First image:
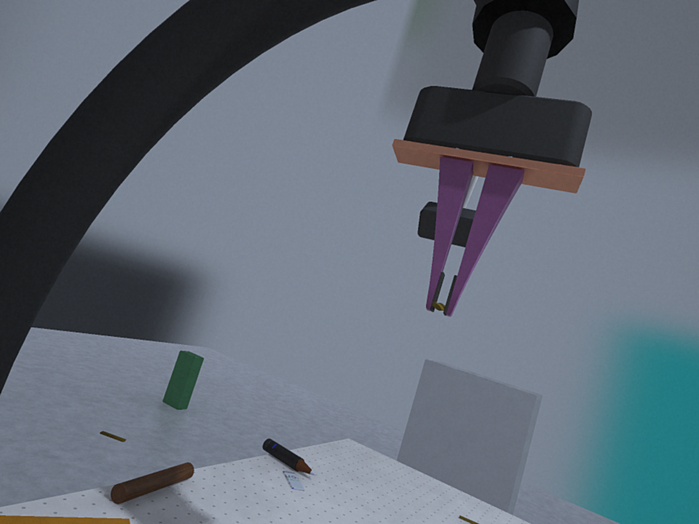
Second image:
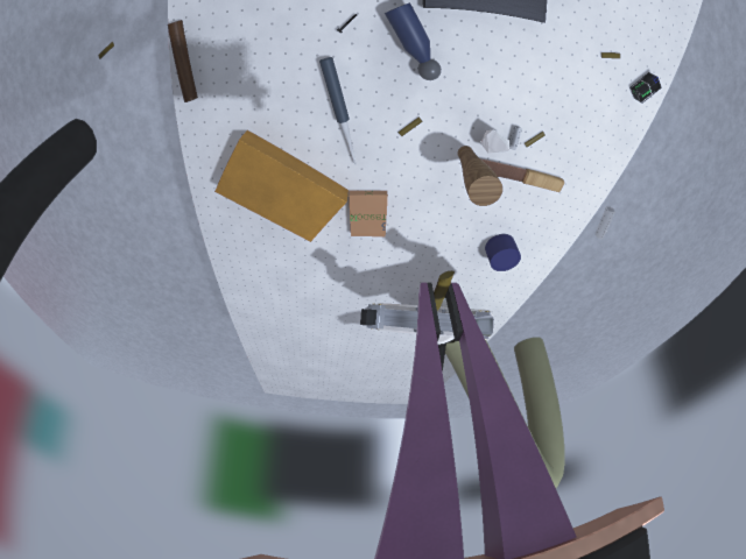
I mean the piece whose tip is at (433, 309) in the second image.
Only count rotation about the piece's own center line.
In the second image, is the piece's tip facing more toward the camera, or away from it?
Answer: Away
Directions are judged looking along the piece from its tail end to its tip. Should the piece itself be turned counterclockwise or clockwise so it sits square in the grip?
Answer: Clockwise
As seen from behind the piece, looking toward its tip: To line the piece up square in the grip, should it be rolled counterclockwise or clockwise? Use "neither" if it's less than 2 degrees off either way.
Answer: Clockwise
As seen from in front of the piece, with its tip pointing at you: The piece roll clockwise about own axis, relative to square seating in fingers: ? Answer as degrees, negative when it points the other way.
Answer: +27
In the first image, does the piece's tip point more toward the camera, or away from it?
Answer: Toward
